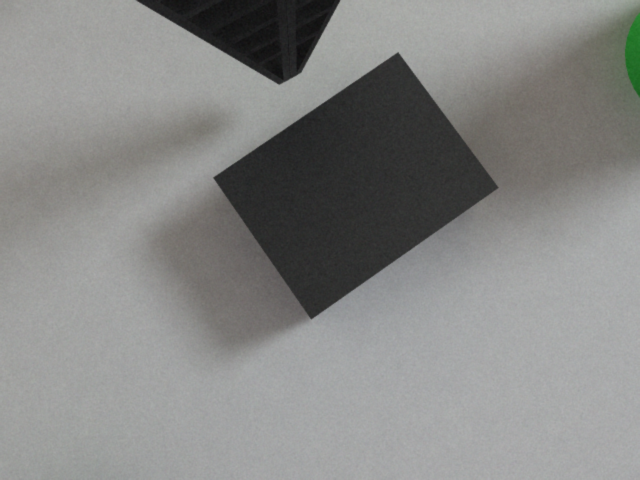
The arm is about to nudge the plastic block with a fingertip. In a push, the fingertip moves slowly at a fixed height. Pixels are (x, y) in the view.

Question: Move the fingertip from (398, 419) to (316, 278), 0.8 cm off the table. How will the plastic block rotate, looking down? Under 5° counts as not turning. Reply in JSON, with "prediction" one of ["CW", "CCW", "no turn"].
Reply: {"prediction": "CW"}
